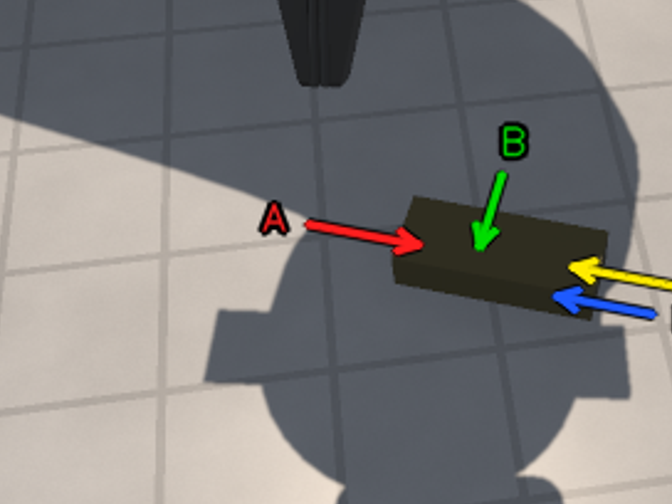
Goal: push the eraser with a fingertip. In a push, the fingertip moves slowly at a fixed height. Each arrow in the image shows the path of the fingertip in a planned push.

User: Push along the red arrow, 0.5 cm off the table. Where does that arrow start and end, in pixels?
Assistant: From (309, 224) to (418, 244)

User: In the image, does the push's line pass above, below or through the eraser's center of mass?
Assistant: Through it

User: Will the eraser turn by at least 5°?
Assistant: No.
